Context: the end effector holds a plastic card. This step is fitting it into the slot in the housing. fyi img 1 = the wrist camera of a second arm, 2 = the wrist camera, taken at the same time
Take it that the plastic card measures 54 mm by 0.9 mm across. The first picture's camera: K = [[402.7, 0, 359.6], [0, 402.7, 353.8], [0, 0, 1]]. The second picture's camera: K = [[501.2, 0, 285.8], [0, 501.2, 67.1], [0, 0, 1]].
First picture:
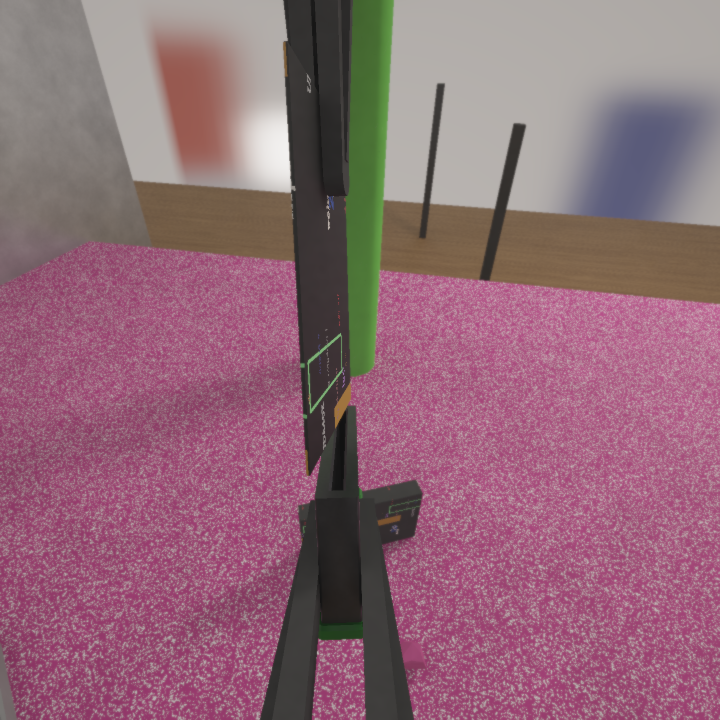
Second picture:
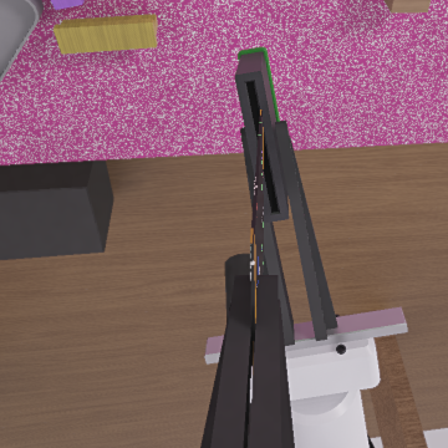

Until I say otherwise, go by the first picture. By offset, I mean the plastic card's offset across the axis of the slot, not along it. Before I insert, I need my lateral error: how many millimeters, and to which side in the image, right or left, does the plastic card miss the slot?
1.9 mm, left
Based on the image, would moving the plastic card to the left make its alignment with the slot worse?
Yes
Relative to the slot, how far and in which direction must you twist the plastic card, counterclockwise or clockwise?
Twist it 9.8° counterclockwise.
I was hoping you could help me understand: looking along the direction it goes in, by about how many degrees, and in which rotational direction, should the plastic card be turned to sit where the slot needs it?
9.8° counterclockwise
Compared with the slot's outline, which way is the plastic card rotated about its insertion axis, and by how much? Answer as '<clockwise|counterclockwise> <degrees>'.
clockwise 9.8
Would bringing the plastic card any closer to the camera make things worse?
Yes
